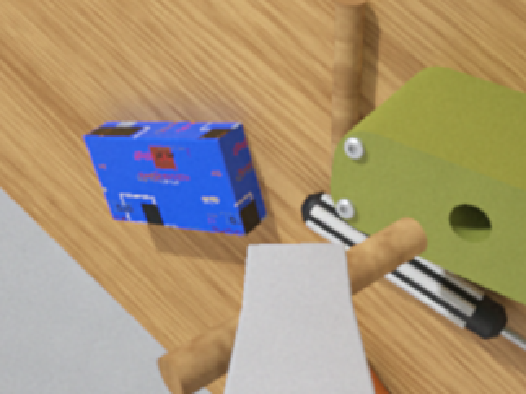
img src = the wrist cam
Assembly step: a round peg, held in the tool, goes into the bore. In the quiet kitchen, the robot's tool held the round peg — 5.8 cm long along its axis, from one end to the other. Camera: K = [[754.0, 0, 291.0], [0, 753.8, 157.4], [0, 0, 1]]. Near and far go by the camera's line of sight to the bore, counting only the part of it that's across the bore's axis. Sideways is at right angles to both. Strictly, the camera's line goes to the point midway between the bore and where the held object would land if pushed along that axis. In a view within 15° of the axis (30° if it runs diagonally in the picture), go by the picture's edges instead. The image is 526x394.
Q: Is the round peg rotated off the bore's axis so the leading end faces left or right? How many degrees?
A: right, 16 degrees
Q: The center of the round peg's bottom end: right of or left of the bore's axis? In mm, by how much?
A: left, 8.0 mm
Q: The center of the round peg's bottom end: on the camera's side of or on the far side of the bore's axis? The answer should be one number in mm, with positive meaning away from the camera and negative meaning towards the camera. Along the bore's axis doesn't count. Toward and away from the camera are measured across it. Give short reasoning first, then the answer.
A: Leading end at (412, 235), bore at (469, 223)
Gap along the axis ≈ 19.1 mm
Pushed straight in, it lands at (448, 191)
Its miss has a component of 12.6 px towards the camera
Scale that way ≈ 3.53 px/mm
Offset = 12.6 / 3.53 = 3.6 mm
Answer: -3.6
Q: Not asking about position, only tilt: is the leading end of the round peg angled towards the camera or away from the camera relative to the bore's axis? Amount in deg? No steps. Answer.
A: towards, 9 degrees
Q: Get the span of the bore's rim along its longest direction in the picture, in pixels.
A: 46 px
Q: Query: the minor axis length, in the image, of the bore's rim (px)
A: 35 px
